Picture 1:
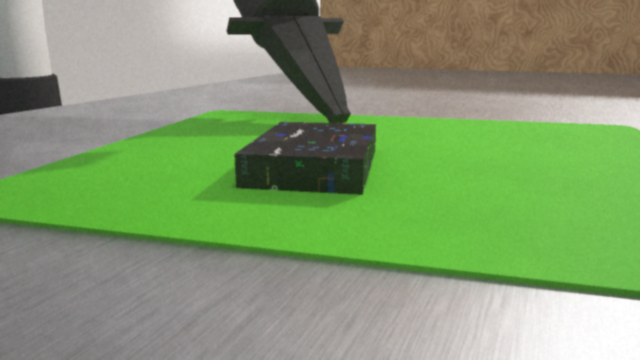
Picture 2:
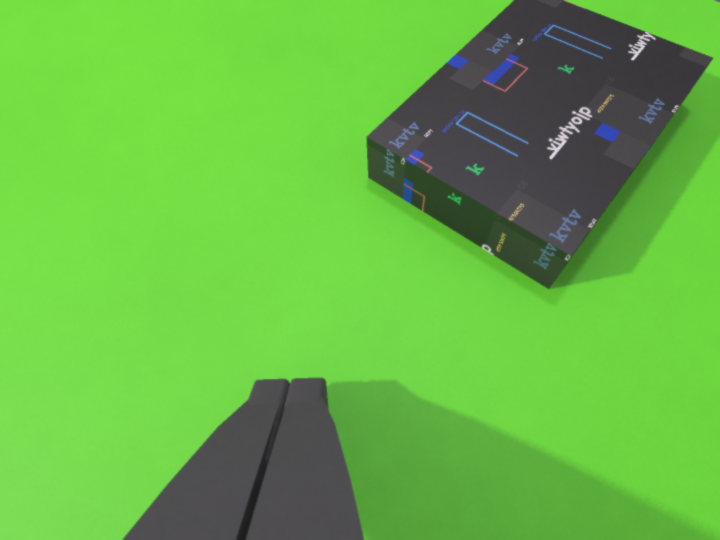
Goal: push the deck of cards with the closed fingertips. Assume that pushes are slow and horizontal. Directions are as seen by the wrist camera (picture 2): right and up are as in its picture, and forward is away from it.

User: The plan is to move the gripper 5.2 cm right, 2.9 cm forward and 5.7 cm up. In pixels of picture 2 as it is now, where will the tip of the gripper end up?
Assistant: (482, 179)

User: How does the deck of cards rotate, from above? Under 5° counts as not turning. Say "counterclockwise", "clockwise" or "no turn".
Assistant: no turn

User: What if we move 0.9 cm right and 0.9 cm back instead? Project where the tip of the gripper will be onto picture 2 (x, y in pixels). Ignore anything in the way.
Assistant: (329, 409)
